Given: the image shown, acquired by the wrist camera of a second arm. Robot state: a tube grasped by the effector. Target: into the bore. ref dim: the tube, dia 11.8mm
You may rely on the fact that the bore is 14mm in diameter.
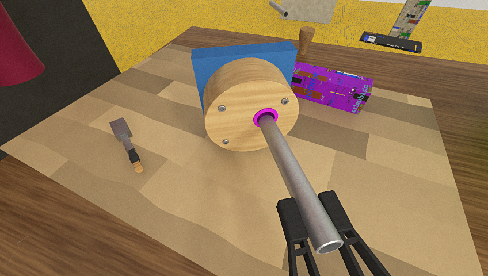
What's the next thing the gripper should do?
Swing the tube's back end 4° left and 8° farther from the camera, pivoting on its leading end. Shift the tube 2 mm closer to the camera. Then slide it straight in.
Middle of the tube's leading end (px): (266, 121)
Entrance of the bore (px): (265, 119)
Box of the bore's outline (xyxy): [256, 111, 274, 125]
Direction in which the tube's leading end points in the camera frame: [-0.19, -0.62, 0.76]
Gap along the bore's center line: 1 mm
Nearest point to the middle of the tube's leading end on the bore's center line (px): (266, 119)
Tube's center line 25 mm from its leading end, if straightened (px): (275, 147)
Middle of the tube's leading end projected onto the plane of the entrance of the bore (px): (265, 120)
